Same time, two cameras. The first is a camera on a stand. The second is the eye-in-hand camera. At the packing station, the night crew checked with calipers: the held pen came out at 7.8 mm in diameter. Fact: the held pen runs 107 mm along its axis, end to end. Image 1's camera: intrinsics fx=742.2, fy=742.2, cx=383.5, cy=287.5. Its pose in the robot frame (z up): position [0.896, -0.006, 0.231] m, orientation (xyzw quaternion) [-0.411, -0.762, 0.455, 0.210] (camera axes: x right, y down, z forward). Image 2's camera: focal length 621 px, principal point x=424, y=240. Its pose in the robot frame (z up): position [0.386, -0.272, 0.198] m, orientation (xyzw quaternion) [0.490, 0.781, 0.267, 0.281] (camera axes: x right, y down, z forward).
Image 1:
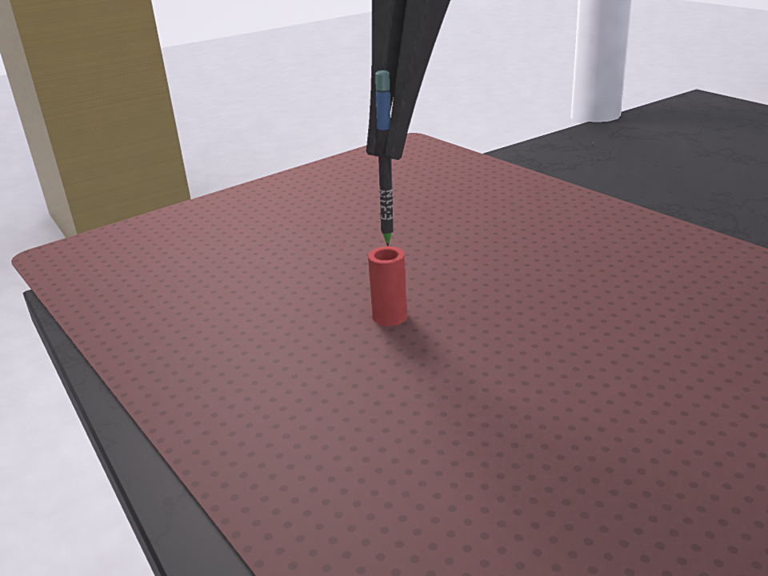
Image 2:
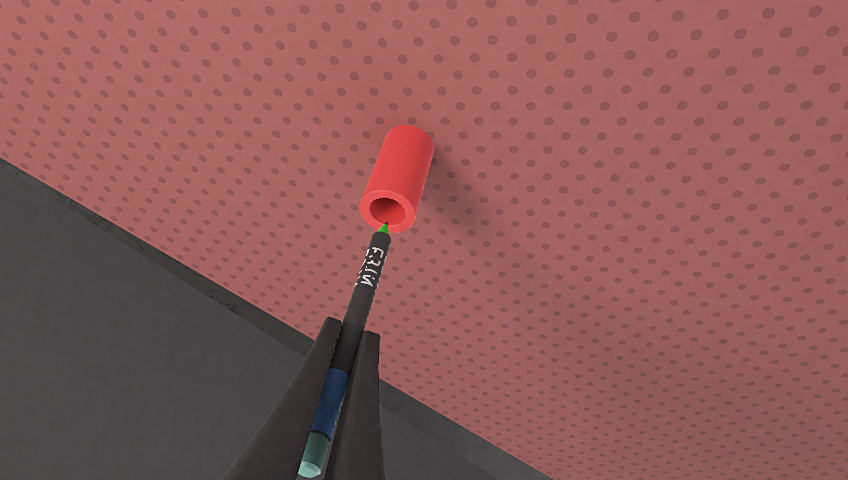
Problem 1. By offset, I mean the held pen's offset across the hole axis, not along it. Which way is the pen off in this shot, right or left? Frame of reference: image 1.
It's off to the right.

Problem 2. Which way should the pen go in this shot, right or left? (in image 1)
It should go left.

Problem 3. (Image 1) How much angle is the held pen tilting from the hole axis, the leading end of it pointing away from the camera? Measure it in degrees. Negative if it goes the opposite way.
-2

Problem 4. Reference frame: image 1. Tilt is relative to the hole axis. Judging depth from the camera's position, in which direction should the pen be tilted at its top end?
Toward the camera's position

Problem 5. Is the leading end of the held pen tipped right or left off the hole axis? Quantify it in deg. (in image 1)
Left, 1°

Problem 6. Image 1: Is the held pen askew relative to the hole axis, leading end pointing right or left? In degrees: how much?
Left, 1°
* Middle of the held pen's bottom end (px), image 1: x=387, y=246
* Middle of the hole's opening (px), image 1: x=386, y=254
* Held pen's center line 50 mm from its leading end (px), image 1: x=385, y=169
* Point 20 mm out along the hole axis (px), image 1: x=384, y=225
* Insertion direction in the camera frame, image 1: [0.05, 0.87, 0.50]
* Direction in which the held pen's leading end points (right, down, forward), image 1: [0.03, 0.89, 0.46]
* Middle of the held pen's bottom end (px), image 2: x=386, y=222
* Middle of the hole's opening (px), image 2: x=387, y=212
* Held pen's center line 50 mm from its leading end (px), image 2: x=356, y=316
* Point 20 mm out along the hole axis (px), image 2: x=375, y=246
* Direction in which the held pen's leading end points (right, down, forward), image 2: [0.16, -0.66, 0.73]
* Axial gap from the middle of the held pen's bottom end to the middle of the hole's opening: 5.9 mm
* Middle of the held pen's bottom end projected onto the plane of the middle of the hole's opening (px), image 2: x=390, y=212
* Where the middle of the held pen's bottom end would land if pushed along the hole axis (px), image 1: x=388, y=254

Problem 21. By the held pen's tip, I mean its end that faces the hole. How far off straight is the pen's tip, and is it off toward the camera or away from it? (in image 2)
3°, away from the camera

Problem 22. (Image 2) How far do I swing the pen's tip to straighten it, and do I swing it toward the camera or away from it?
3°, toward the camera
